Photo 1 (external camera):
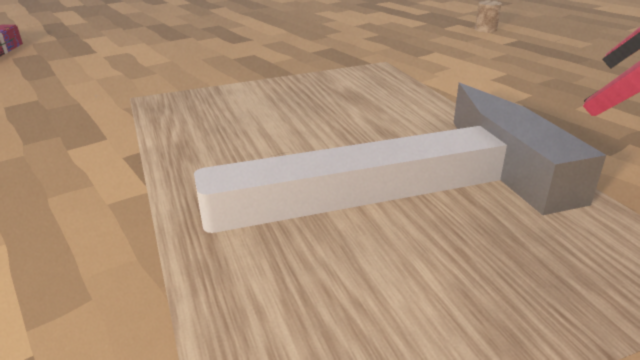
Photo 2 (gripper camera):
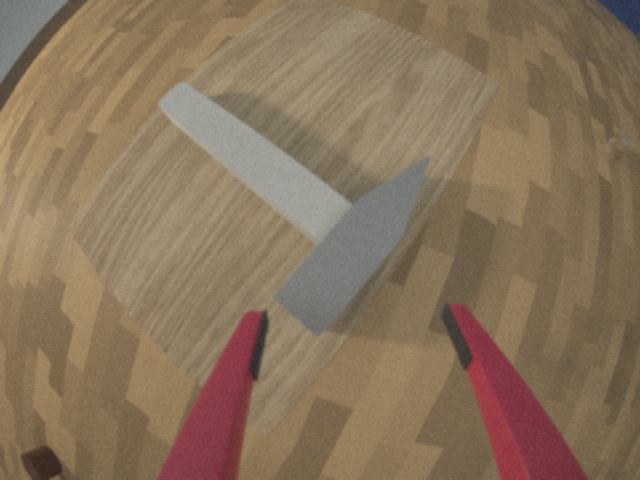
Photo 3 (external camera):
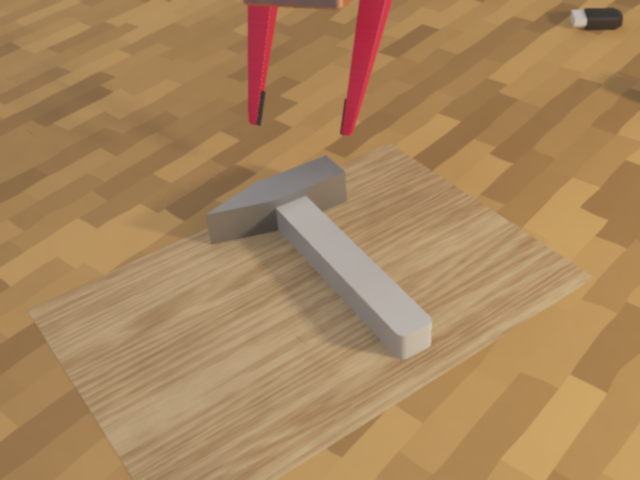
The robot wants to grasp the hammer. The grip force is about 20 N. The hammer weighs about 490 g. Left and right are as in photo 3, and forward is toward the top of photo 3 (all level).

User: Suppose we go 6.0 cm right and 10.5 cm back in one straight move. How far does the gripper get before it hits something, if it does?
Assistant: All the way
